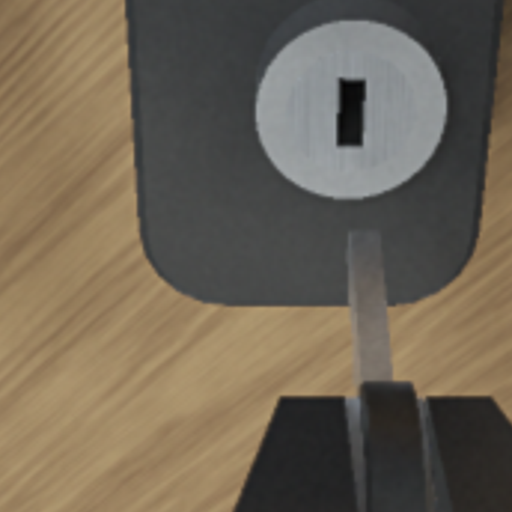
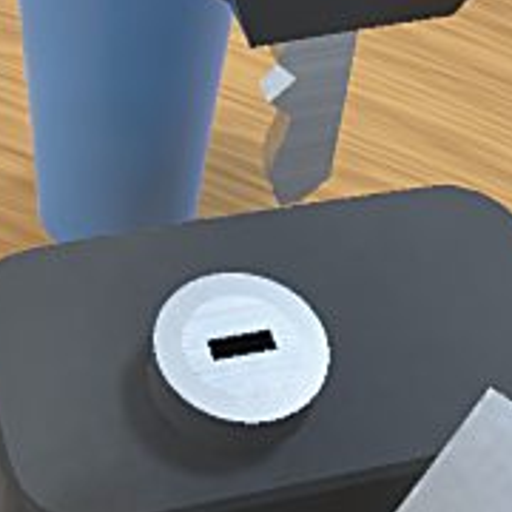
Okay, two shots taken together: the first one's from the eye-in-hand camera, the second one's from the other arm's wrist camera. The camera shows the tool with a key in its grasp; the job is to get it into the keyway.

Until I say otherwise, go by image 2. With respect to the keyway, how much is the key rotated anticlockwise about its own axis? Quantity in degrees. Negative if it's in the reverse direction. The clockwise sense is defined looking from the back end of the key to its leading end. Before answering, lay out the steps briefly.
Across its leading end, its midline runs from (274, 195) to (296, 191)
Matched to the keyway, that would run from (274, 195) to (296, 191)
So it's rolled about 0°
=> 0
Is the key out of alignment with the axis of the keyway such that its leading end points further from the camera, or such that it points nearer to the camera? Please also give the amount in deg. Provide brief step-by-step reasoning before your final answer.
Leading end at (285, 193)
20 mm back along its center line: (308, 46)
If it were straight, that would be at (326, 42)
The difference has a component of 8.1 px nearer to the camera
At about 8.14 px/mm, that's 8.1 / 8.14 = 1.0 mm
Its back end leans asin(1.0 / 20) = 3° that way, so its leading end points further from the camera
=> 3° further
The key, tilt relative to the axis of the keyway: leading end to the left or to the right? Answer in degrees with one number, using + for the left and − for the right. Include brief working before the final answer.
Leading end at (285, 193)
20 mm back along its center line: (308, 46)
If it were straight, that would be at (326, 42)
The difference has a component of 16.6 px to the left
At about 12.33 px/mm, that's 16.6 / 12.33 = 1.3 mm
Its back end leans asin(1.3 / 20) = 4° that way, so its leading end points to the right
=> -4
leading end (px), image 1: (361, 244)
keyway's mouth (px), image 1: (350, 112)
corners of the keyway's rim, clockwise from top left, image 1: (338, 77), (366, 77), (363, 146), (335, 146)
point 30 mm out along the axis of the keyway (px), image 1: (363, 267)
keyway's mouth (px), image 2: (242, 344)
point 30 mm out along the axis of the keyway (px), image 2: (291, 168)
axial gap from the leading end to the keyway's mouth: 26.2 mm
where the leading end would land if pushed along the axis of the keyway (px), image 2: (242, 344)
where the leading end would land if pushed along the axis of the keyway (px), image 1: (351, 112)
